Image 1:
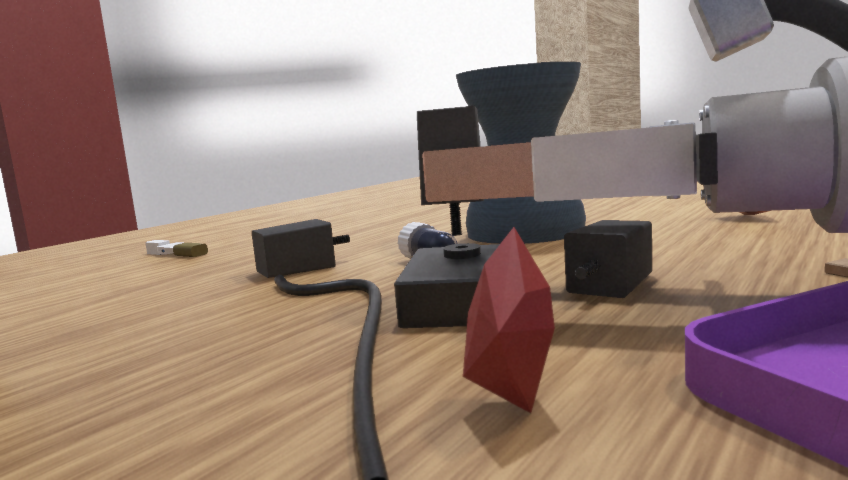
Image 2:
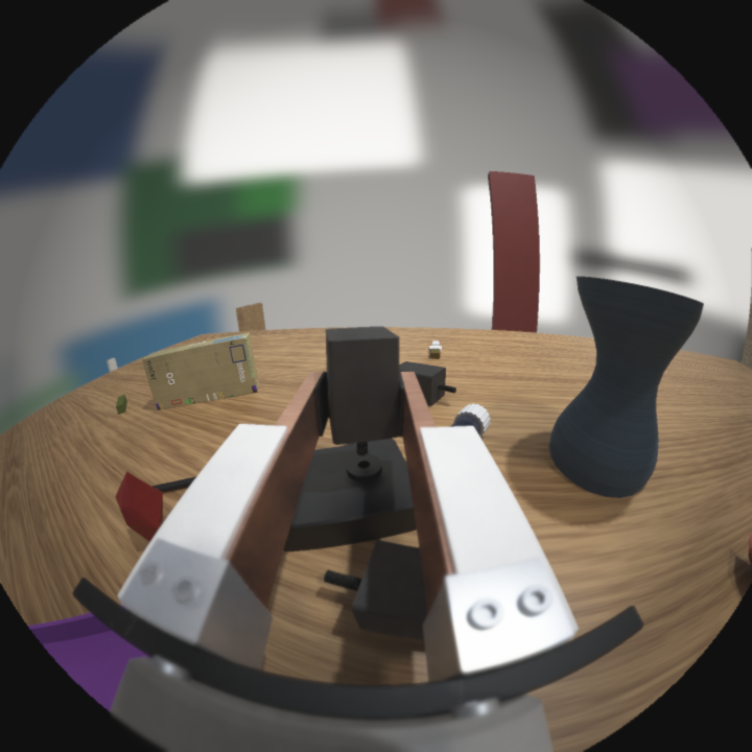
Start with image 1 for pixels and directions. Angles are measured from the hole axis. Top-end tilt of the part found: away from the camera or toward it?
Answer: The top end is tilted 3.2° away from the camera.
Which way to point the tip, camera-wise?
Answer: Away from the camera.
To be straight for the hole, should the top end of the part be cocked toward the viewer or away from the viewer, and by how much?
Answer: Toward the viewer, 3.2°
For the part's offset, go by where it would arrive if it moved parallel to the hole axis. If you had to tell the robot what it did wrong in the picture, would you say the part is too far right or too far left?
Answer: I'd say it's too far left.
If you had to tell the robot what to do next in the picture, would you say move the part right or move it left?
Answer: I'd say move it right.
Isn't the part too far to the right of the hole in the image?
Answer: No
